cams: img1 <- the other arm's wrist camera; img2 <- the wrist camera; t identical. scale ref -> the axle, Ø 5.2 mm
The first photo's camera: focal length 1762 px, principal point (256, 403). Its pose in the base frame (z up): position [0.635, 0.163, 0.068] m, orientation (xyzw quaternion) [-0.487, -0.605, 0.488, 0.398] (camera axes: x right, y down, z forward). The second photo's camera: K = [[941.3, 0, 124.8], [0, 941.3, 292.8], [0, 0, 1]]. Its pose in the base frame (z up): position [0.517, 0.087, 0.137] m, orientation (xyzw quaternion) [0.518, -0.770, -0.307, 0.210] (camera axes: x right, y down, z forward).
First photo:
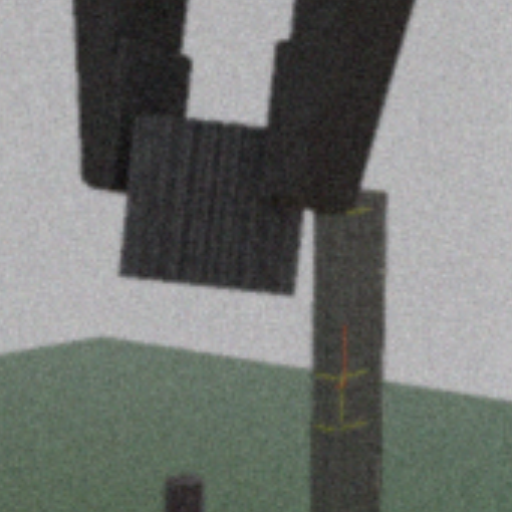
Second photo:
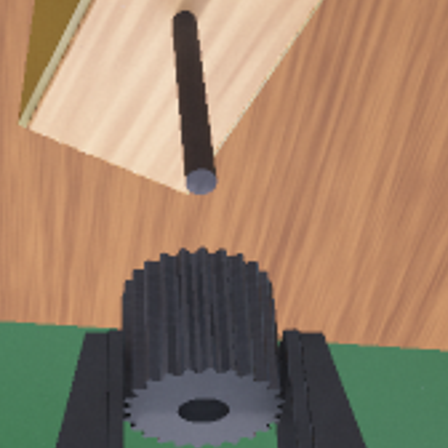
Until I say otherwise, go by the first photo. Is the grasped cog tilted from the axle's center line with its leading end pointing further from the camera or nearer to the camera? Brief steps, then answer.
If it were straight, the grasped cog would be seen about 82° from end-on
It's seen about 90° from end-on
Its tail end leans 90 - 82 = 8° further from the camera, so its leading end points nearer to the camera
Answer: Nearer
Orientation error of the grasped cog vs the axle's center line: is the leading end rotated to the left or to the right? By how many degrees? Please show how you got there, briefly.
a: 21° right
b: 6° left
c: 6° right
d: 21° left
Leading end at (206, 287)
10 mm back along its center line: (215, 206)
If it were straight, that would be at (206, 205)
The difference has a component of 9.1 px to the right
At about 8.15 px/mm, that's 9.1 / 8.15 = 1.1 mm
Its tail end leans asin(1.1 / 10) = 6° that way, so its leading end points to the left
Answer: b
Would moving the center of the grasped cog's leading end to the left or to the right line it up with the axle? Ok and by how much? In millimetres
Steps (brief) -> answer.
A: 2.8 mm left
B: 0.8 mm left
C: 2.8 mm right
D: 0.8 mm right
Leading end at (206, 287), axle at (184, 479)
Gap along the axis ≈ 24.5 mm
Pushed straight on, it lands at (206, 479)
Its miss has a component of 22.1 px to the right
Scale that way ≈ 7.92 px/mm
Offset = 22.1 / 7.92 = 2.8 mm
Answer: A
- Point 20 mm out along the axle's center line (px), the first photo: (183, 323)
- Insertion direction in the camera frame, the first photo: [-0.01, 0.98, 0.21]
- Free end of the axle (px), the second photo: (201, 182)
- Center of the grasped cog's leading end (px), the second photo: (197, 293)
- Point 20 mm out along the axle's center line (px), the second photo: (209, 263)
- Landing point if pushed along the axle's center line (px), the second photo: (188, 191)
